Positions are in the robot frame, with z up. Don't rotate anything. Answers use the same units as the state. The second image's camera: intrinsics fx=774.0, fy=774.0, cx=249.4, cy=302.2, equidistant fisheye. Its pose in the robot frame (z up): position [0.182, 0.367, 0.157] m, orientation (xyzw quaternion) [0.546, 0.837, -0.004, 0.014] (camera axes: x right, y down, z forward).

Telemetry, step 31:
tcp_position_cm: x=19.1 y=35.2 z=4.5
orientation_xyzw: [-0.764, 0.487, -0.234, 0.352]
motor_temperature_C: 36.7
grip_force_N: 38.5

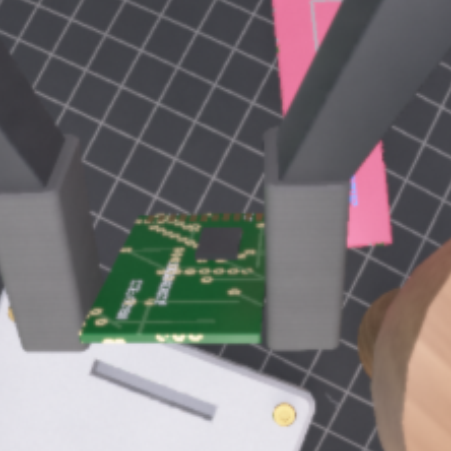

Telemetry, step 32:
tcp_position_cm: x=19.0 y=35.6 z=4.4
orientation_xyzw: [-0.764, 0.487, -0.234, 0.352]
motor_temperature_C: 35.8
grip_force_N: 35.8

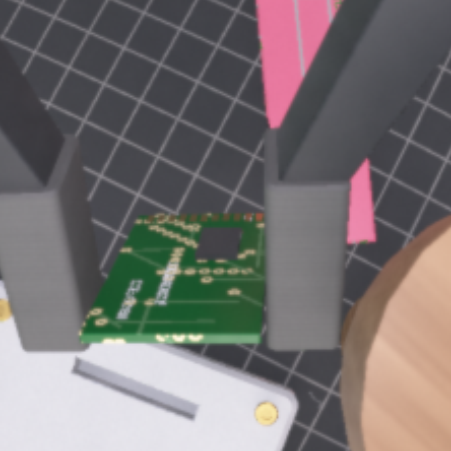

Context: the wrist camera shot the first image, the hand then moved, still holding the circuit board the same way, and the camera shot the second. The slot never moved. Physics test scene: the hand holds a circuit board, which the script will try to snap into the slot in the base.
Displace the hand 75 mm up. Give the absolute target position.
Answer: x=19.0 y=35.6 z=11.9
